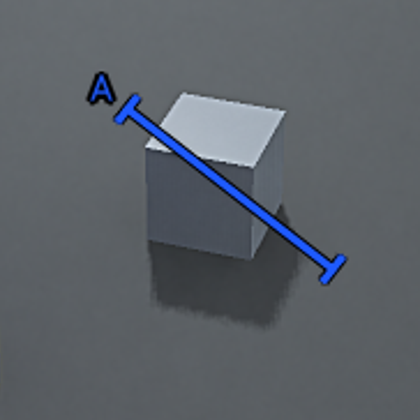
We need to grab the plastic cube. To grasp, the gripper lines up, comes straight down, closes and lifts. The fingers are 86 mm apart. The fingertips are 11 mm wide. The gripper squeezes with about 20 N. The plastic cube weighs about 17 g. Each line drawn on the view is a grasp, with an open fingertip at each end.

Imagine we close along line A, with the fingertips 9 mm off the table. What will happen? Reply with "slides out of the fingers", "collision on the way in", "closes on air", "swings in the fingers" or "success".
success
